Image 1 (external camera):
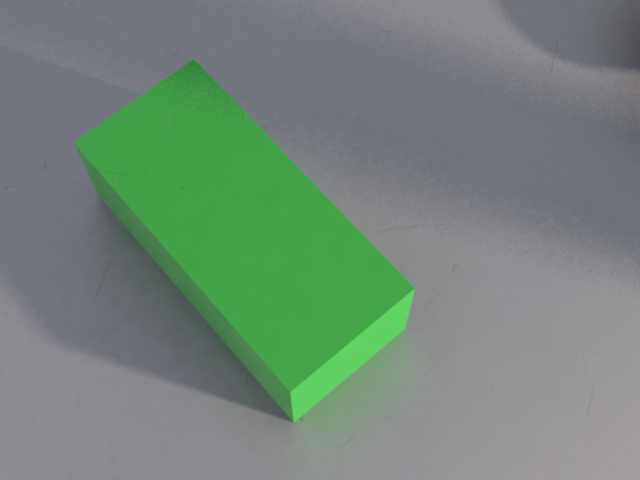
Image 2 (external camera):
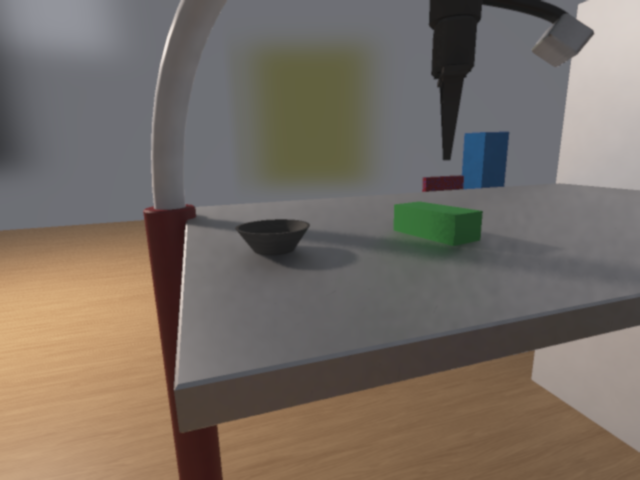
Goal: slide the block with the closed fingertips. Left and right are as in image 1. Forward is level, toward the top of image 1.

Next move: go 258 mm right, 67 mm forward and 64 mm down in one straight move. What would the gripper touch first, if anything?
Nothing
